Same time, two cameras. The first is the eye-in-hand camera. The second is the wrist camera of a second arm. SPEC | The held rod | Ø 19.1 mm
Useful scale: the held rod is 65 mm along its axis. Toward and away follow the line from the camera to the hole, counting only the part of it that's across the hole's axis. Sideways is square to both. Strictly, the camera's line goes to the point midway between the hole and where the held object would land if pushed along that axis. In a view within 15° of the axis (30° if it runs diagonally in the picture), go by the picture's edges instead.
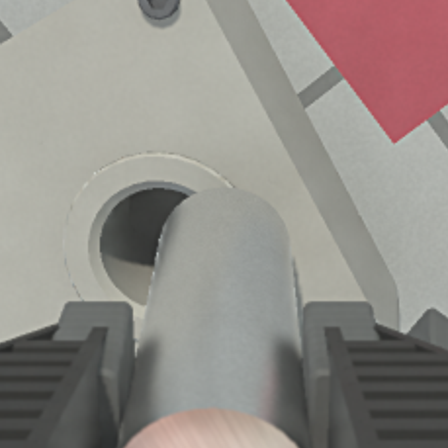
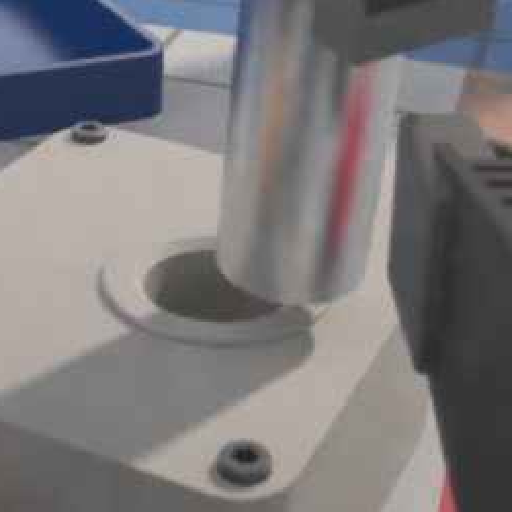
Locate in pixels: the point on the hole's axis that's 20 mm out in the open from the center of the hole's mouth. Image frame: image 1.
(134, 298)
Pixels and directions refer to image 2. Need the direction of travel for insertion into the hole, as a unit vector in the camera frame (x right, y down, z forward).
[-0.04, 0.89, 0.44]
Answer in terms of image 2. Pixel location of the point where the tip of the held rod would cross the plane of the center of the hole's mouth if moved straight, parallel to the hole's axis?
(286, 307)
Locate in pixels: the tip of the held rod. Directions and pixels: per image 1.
(225, 250)
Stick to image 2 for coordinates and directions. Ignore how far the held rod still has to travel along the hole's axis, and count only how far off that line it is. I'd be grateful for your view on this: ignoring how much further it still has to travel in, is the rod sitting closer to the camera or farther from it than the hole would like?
closer
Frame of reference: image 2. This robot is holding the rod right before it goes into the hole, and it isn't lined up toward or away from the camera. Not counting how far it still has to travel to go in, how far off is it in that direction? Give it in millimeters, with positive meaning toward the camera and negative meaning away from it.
+6 mm
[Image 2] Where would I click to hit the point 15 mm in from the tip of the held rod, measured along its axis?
(304, 157)
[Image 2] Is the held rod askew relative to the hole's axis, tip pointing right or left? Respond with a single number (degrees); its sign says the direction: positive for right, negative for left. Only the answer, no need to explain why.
-2
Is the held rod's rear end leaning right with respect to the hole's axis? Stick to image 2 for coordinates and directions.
Yes
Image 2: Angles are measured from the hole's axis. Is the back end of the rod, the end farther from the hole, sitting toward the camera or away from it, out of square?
Toward the camera
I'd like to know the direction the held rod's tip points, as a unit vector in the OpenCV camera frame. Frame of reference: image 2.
[-0.06, 0.83, 0.55]
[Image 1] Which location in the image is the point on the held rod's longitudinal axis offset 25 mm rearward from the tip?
(221, 321)
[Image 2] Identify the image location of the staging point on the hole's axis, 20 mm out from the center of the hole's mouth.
(224, 140)
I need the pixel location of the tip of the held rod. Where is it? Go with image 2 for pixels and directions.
(290, 257)
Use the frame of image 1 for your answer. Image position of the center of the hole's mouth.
(160, 253)
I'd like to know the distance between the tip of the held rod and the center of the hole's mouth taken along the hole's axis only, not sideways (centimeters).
0.7 cm
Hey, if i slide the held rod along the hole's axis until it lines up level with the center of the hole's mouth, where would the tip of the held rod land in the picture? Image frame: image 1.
(231, 235)
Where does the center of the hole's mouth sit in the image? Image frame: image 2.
(216, 276)
